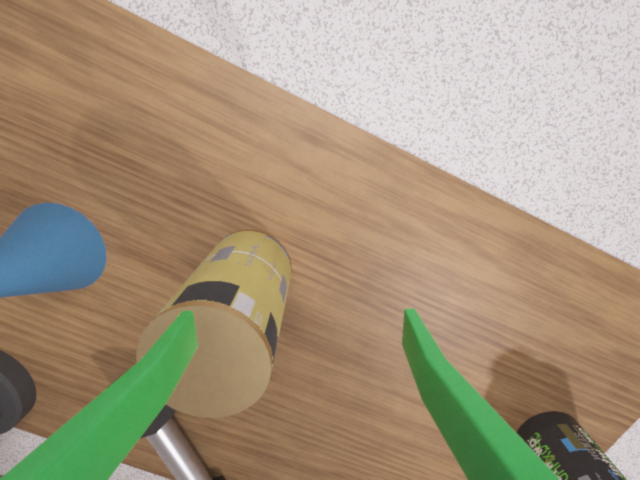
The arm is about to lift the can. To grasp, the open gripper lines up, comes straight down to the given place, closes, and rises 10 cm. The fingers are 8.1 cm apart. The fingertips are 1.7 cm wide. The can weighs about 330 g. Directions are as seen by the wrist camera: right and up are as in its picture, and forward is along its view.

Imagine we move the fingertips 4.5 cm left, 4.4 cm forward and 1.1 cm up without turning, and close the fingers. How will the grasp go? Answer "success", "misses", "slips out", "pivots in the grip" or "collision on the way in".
slips out
